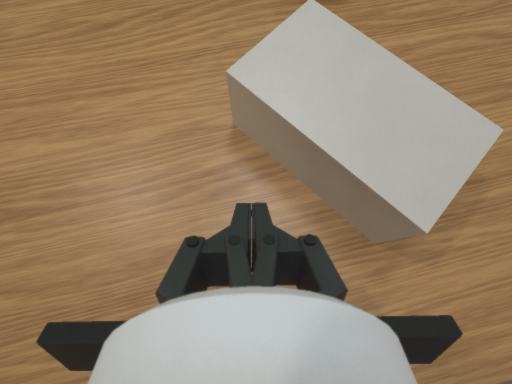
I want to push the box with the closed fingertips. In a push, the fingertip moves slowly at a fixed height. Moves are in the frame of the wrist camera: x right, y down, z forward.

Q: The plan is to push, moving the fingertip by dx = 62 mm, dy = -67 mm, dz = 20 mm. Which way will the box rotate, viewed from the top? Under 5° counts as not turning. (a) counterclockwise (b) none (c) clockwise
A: b
